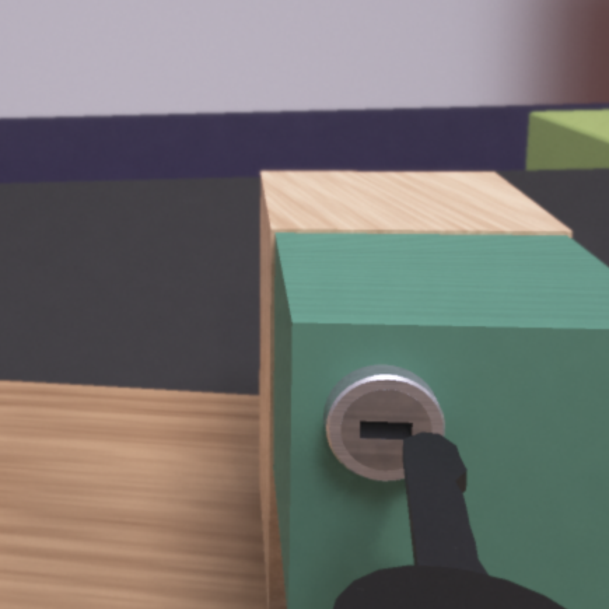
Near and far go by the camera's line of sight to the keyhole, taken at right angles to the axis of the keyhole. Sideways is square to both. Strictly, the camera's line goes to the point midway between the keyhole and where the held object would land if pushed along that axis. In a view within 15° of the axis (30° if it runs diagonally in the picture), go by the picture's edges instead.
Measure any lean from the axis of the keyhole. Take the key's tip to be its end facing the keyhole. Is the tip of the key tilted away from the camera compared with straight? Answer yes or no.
yes

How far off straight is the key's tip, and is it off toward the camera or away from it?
8°, away from the camera

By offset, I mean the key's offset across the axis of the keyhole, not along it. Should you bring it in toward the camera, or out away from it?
Out away from it

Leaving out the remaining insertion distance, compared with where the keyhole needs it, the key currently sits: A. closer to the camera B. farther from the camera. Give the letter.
A

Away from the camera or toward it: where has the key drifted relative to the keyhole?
Toward it

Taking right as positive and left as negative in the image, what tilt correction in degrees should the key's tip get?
-6°

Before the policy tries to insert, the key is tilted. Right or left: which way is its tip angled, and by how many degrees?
Right, 6 degrees

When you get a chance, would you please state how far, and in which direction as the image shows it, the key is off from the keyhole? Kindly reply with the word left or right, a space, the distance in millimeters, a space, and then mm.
right 5.3 mm
